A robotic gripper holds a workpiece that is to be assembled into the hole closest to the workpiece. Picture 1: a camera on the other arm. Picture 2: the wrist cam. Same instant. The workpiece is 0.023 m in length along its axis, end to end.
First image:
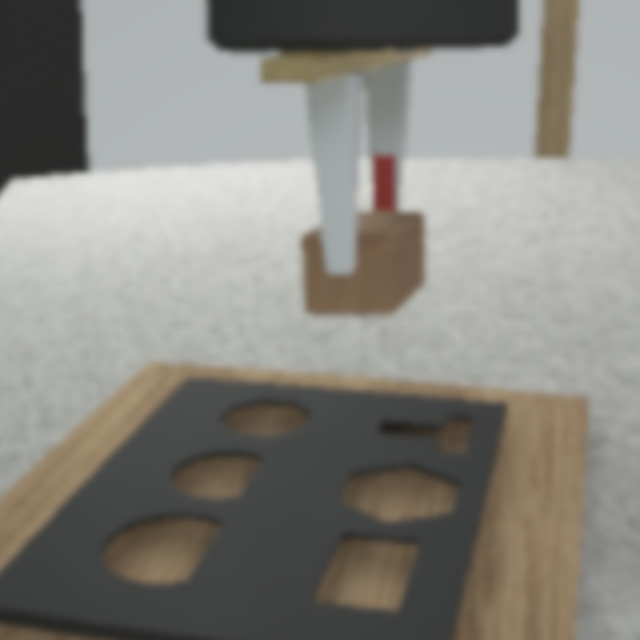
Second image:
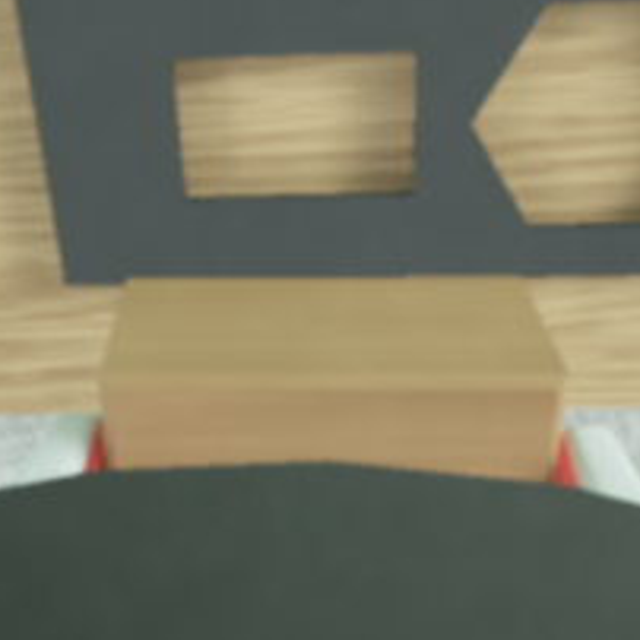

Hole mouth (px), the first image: [368, 568]
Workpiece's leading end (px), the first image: [368, 299]
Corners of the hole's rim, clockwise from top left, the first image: [342, 531], [420, 540], [396, 610], [310, 600]
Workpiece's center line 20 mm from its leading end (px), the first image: [366, 232]
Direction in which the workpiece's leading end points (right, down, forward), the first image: [0.02, 0.90, 0.44]
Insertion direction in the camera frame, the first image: [-0.03, 0.87, 0.50]
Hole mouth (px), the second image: [295, 129]
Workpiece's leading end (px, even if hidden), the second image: [321, 378]
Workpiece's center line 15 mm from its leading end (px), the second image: [327, 450]
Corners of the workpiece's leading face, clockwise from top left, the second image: [137, 283], [509, 282], [488, 464], [150, 465]
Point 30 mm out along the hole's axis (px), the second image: [288, 194]
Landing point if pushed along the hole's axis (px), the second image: [331, 120]
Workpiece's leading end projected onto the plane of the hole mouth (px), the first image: [367, 557]
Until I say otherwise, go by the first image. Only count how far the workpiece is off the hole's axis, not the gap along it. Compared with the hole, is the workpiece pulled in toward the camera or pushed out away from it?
Pushed out
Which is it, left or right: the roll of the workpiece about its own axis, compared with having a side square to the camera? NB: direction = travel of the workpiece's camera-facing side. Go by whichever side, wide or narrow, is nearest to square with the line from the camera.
Left
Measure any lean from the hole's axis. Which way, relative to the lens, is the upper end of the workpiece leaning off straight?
Away from the lens
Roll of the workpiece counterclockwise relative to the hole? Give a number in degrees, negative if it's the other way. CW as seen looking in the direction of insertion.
-3
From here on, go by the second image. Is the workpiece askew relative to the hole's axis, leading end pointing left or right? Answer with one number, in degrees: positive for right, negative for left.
-3
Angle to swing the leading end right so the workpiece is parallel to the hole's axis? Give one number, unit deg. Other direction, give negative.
3
